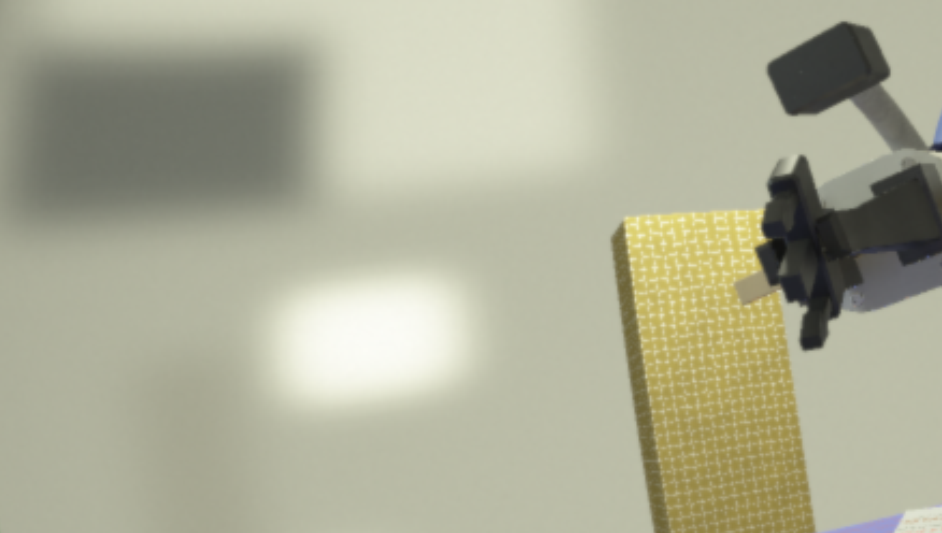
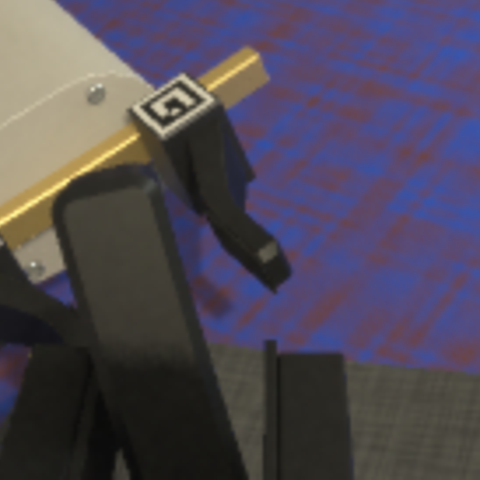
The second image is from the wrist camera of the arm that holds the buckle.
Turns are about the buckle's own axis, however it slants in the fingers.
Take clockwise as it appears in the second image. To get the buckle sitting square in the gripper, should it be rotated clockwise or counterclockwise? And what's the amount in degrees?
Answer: Clockwise, 15 deg

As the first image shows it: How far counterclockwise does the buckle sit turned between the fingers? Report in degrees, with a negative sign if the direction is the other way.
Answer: -15

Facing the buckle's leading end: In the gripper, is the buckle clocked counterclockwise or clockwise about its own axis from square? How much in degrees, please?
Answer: Clockwise, 15 deg

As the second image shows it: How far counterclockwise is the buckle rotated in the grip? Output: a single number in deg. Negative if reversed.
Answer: +15
